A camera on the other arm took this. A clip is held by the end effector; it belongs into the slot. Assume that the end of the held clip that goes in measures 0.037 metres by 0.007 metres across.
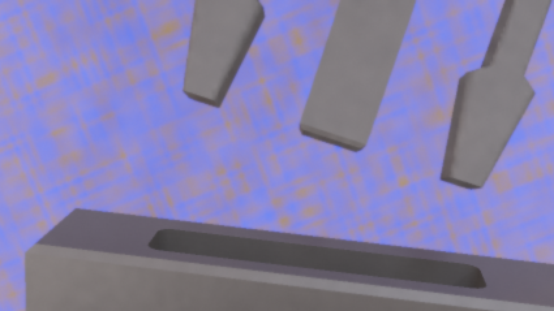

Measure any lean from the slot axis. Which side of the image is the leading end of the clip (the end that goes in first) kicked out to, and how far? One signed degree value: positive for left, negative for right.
11°
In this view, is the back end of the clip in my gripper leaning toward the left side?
No
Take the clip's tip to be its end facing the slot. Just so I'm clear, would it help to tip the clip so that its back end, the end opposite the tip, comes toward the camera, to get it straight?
Yes
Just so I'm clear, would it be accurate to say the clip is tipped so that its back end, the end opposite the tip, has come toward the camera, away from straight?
No
